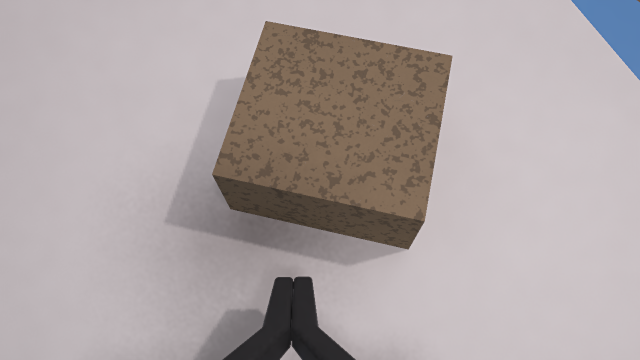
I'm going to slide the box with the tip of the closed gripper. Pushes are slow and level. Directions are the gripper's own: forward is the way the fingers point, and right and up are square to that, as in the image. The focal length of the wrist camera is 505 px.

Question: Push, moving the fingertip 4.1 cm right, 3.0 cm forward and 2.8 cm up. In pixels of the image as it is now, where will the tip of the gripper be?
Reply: [408, 169]

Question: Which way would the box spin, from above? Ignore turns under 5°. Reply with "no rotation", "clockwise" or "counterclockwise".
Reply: counterclockwise

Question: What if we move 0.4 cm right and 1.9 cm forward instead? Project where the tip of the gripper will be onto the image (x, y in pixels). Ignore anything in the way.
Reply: [307, 255]

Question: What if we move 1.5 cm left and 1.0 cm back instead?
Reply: [242, 310]
